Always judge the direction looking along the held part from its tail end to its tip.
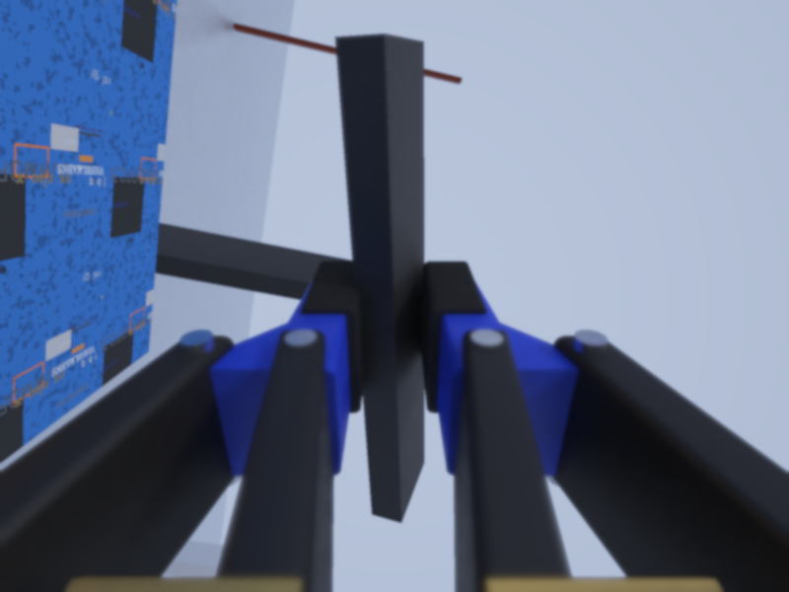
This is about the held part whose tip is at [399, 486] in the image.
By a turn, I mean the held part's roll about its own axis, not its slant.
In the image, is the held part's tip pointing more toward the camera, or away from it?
away
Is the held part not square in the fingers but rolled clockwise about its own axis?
yes
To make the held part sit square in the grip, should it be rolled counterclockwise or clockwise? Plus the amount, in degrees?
19 deg counterclockwise
